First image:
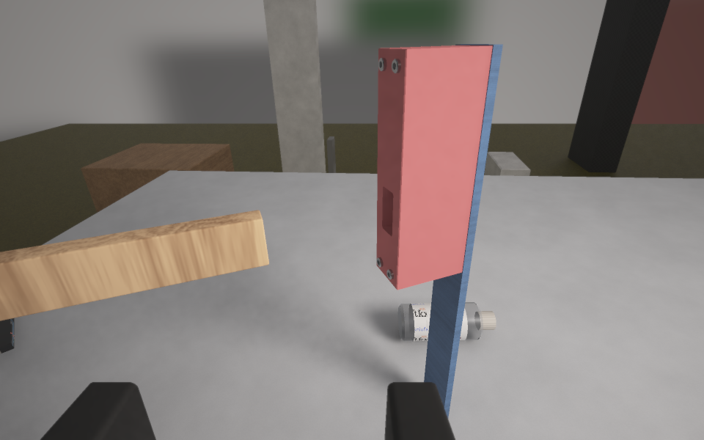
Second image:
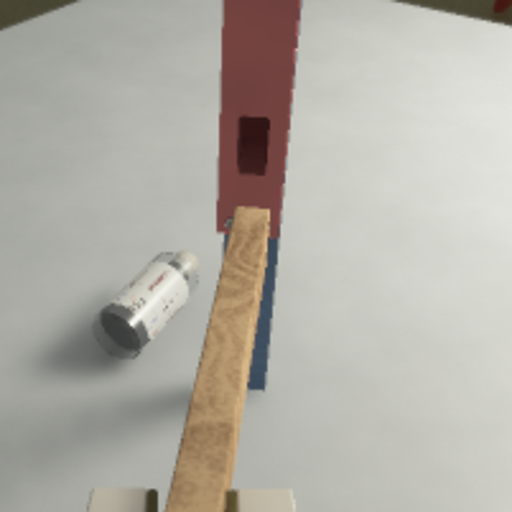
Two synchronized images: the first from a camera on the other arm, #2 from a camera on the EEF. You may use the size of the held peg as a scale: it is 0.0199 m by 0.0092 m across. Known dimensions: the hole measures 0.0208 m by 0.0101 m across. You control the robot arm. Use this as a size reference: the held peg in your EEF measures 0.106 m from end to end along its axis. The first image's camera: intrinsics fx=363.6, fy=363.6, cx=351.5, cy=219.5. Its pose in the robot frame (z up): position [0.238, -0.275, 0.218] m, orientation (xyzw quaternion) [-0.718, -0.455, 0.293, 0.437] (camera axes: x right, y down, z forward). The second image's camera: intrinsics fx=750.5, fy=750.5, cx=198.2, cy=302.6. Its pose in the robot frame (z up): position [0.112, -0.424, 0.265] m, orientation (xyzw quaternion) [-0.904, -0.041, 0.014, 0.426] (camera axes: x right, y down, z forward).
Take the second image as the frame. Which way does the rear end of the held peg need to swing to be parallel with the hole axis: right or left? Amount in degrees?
1 deg right
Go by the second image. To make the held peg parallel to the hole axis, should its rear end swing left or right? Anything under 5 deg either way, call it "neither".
neither
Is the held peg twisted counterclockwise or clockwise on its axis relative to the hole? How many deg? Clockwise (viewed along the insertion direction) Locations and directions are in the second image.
0 deg
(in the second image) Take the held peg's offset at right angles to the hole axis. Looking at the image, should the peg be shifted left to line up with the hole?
Yes
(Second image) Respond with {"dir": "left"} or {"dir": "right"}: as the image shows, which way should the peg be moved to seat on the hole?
{"dir": "left"}
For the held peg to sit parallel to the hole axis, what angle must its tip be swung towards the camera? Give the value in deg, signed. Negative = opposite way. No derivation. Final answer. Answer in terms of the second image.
0
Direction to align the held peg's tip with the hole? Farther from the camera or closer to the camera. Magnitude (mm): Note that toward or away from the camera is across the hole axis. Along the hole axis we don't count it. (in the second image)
2 mm farther
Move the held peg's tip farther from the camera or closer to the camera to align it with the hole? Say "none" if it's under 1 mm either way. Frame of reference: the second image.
farther
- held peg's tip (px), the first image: (264, 237)
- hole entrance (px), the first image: (387, 211)
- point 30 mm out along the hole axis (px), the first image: (322, 224)
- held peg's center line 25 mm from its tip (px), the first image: (194, 250)
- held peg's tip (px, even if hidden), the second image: (250, 238)
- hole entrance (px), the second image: (252, 146)
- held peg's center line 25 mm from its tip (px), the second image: (239, 296)
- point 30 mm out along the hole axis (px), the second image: (244, 194)
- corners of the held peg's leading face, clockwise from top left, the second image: (237, 206), (268, 209), (263, 268), (234, 265)
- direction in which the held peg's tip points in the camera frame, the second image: [0.16, -0.63, 0.76]
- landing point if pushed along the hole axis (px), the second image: (264, 143)
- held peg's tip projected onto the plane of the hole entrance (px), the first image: (391, 212)
